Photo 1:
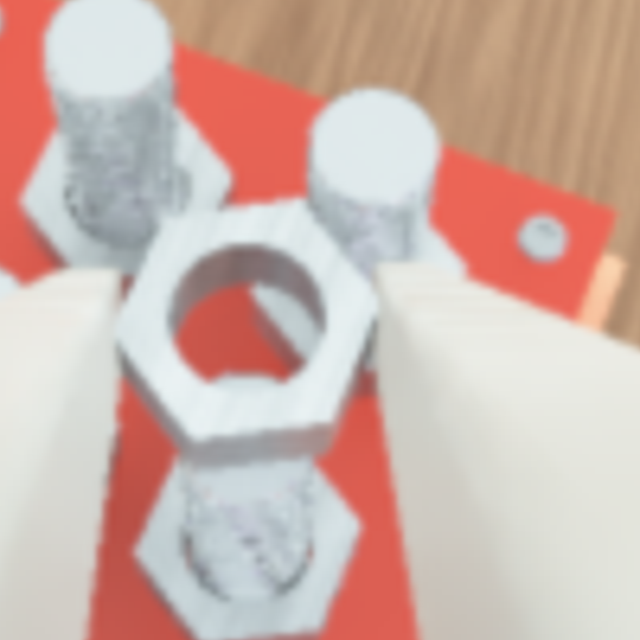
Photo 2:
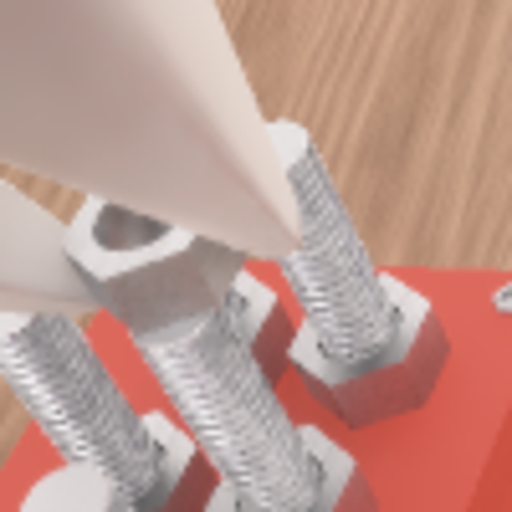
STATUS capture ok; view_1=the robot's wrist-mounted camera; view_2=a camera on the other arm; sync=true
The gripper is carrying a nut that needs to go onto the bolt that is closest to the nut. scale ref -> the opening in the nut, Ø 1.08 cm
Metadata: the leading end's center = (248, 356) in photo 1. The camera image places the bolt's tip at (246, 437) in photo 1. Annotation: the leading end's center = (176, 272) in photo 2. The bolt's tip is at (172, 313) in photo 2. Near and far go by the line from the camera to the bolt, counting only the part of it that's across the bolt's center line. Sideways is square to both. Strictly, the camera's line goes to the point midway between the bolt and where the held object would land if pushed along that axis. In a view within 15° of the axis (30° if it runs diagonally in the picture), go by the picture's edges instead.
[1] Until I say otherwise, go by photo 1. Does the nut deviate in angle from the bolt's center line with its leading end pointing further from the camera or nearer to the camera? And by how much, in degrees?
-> Nearer, 0.1 degrees
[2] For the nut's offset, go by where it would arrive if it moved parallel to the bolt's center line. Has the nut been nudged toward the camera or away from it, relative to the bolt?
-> Away from it
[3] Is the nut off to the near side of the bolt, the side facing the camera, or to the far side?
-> far
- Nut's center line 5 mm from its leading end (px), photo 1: (247, 333)
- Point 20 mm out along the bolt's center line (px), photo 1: (244, 347)
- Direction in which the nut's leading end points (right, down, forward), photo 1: [-0.02, 0.43, 0.90]
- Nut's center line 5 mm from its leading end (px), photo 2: (156, 238)
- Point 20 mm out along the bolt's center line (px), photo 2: (83, 169)
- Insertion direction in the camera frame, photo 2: [0.33, 0.64, 0.70]
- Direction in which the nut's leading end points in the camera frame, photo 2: [0.33, 0.64, 0.69]
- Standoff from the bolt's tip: 0.2 mm
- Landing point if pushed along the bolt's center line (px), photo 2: (177, 273)
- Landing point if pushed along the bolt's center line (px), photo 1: (248, 357)
